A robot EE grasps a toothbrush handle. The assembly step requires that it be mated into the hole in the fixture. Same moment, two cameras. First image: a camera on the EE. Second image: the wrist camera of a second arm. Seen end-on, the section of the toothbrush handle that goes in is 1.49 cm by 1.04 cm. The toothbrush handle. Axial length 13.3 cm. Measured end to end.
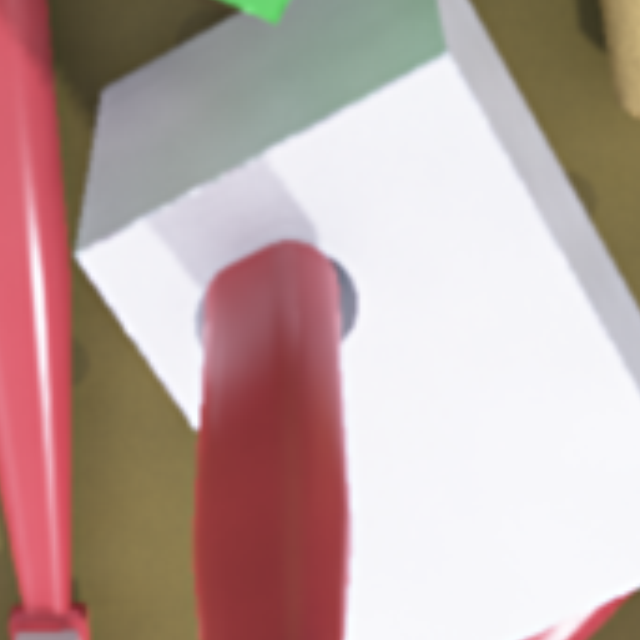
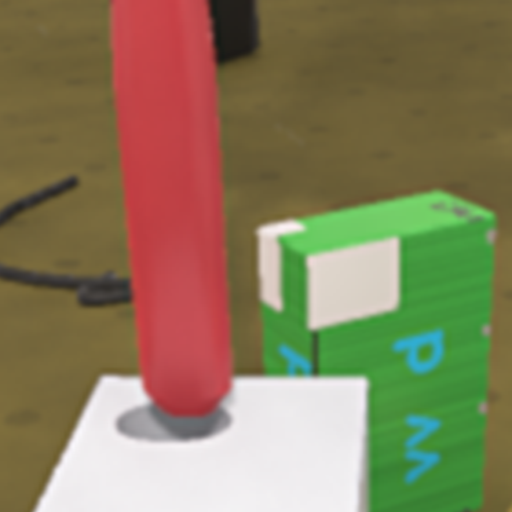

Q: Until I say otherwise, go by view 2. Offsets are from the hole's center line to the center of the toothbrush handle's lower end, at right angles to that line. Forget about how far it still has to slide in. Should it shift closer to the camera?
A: Yes
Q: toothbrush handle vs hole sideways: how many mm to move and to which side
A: 2.7 mm, left
